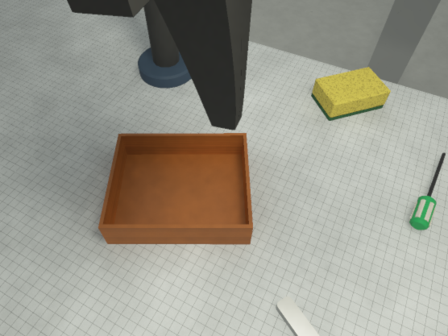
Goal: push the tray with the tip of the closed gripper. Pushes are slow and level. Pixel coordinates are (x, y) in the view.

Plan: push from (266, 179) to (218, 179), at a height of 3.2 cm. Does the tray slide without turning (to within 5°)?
Yes
